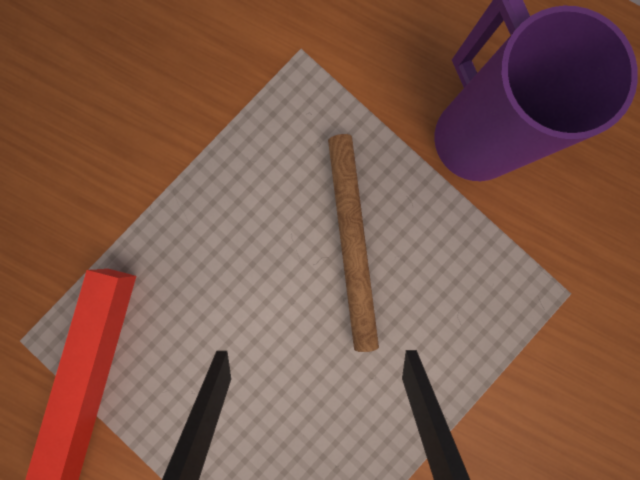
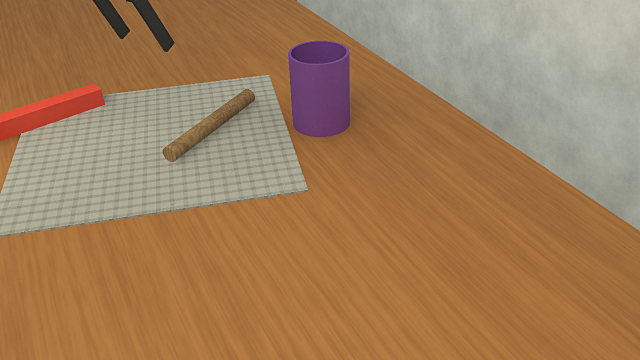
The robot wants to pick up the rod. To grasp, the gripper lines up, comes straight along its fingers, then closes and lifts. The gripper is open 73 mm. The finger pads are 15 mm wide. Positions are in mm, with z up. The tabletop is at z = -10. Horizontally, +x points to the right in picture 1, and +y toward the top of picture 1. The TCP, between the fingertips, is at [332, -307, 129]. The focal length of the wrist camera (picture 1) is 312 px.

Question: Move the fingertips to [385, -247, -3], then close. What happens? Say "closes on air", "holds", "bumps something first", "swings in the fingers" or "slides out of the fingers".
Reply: holds

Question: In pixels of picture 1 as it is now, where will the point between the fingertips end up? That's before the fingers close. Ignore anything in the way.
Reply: [379, 236]

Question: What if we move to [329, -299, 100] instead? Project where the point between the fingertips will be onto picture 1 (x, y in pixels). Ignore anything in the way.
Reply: [312, 326]

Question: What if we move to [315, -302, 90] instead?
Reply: [287, 327]

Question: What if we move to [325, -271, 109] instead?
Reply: [304, 272]

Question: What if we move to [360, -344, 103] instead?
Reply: [374, 417]
